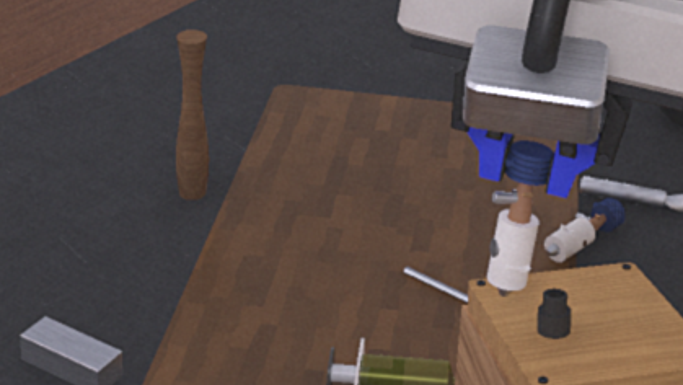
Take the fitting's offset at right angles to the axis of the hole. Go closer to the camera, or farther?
Farther.

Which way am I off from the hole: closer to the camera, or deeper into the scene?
Closer to the camera.

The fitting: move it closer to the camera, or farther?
Farther

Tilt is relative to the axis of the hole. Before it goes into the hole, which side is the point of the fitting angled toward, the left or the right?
It's angled toward the left.

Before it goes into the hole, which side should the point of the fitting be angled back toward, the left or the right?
It should be angled back toward the right.

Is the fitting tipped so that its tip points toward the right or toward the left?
Its tip points toward the left.

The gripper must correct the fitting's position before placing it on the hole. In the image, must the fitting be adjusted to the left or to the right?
To the right
